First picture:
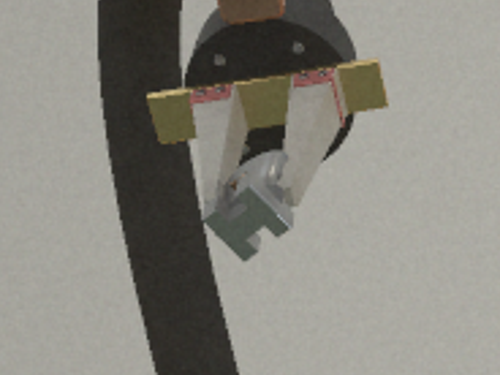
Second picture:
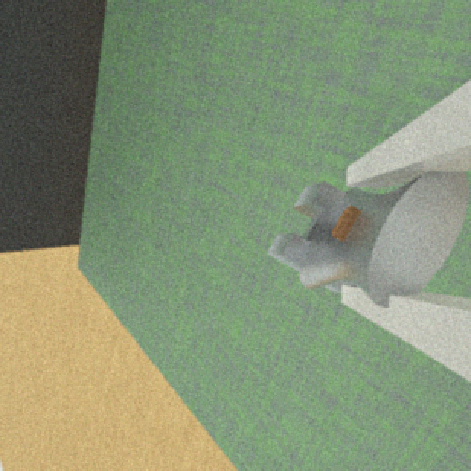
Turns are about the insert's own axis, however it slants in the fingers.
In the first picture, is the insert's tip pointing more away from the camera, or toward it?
Toward
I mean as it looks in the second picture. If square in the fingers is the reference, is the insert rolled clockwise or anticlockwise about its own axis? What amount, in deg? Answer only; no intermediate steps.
Clockwise, 28°
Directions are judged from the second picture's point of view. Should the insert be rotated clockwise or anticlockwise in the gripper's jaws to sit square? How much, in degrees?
Anticlockwise, 28°
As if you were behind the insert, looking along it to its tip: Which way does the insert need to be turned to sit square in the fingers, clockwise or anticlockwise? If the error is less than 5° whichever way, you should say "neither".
Anticlockwise
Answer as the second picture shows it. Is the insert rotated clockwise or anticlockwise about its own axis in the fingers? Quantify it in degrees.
Clockwise, 28°
